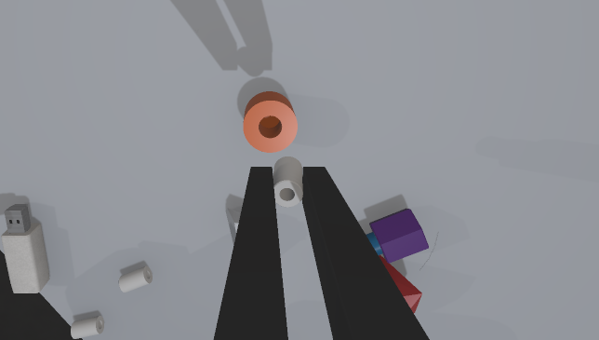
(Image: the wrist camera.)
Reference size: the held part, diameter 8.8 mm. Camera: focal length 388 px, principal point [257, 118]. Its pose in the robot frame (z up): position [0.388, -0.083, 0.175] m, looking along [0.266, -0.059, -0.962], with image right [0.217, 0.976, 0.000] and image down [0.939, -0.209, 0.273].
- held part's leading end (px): [288, 168]
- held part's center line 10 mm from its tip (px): [287, 186]
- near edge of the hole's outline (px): [268, 115]
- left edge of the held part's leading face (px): [274, 170]
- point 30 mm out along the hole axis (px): [273, 152]
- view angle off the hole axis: 17.2°
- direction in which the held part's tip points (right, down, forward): [0.09, -0.37, 0.92]
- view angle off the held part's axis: 29.2°
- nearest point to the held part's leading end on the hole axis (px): [274, 169]
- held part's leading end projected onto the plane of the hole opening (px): [280, 126]
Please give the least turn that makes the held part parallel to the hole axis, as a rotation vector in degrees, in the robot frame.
[-7, -5, 0]
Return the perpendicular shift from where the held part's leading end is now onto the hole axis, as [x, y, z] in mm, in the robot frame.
[-0.8, -4.1, 0.0]
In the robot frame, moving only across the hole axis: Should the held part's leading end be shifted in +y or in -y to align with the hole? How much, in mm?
4 mm -y
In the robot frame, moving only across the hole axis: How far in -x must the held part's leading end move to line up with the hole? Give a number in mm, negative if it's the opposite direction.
1
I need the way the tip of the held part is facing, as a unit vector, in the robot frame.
[-0.08, 0.11, -0.99]
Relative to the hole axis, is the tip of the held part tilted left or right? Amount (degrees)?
6.2° right
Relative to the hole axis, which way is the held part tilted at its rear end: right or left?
left
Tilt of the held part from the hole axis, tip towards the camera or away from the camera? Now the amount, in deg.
5.2° towards
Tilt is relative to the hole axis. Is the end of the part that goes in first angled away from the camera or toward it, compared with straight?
toward
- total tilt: 8.1°
